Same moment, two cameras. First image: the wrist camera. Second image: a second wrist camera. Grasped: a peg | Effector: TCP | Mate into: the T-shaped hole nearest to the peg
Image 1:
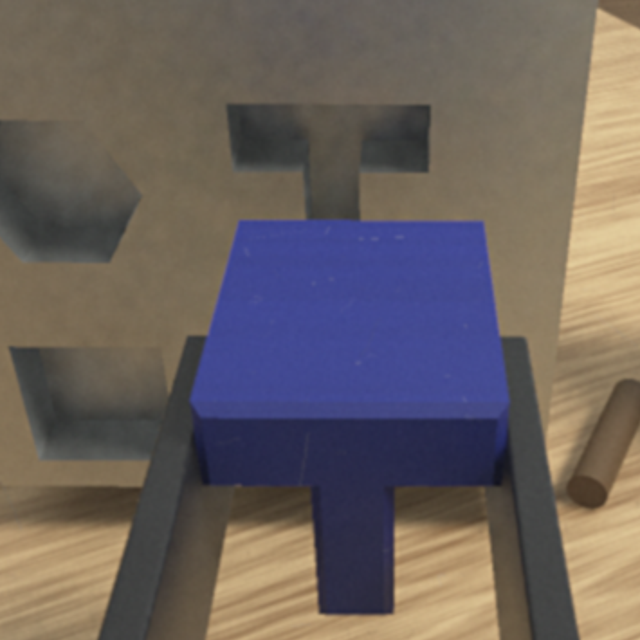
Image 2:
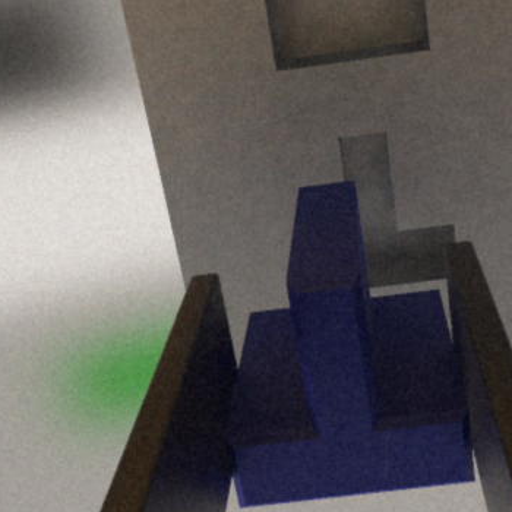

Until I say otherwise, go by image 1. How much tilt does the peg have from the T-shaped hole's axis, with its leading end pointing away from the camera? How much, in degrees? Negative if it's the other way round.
0
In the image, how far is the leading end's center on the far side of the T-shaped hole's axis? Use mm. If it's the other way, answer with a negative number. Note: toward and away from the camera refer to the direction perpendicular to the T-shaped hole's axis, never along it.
1.1
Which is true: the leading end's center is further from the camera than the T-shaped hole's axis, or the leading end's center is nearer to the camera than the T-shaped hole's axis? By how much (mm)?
1.1 mm further
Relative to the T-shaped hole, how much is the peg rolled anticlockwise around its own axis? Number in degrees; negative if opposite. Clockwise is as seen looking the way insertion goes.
0
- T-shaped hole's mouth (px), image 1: x=332, y=196
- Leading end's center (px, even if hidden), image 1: x=363, y=317
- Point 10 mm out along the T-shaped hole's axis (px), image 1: x=328, y=225
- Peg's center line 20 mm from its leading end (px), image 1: x=359, y=405
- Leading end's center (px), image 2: x=340, y=273
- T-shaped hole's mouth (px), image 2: x=372, y=213
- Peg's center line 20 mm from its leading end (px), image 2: x=340, y=325
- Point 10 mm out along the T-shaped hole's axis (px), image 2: x=373, y=230
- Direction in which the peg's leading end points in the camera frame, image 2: [0.00, -0.42, 0.91]
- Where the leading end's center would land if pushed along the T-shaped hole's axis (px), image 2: x=340, y=209
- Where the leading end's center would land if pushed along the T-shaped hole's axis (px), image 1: x=369, y=206
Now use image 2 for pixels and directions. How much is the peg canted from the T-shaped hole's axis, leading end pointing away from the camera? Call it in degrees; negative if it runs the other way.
0
